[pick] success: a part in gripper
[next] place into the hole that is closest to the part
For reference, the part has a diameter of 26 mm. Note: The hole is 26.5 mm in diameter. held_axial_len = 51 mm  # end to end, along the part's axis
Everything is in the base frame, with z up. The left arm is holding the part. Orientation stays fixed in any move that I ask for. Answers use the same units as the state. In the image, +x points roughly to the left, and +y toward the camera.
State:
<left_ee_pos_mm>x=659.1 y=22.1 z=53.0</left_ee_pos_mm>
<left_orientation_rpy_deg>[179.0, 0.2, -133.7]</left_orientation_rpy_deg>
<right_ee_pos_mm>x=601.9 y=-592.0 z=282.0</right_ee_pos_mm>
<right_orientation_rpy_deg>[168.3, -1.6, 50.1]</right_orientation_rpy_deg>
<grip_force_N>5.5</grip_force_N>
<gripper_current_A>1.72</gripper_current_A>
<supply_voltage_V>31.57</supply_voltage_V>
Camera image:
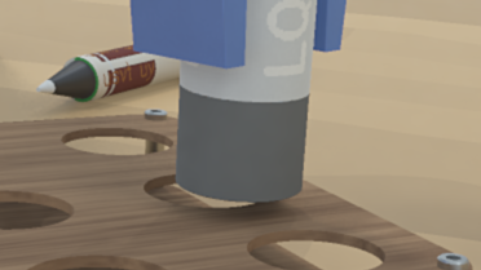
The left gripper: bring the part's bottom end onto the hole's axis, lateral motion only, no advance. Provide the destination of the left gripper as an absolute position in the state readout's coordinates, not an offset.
x=664.9 y=8.6 z=53.0
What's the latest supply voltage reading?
31.57 V
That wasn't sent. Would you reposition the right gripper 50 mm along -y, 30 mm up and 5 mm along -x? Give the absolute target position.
x=596.9 y=-642.0 z=312.0
